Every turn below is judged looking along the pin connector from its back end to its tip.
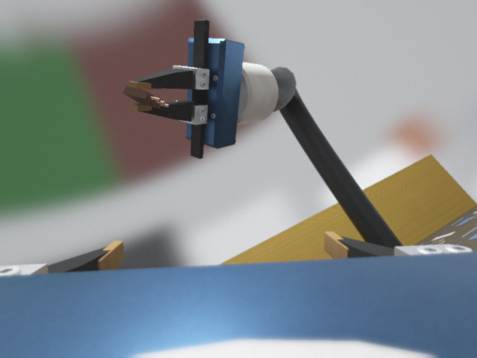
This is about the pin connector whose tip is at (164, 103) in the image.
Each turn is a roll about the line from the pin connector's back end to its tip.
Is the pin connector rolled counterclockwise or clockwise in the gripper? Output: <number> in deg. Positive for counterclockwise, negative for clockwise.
29
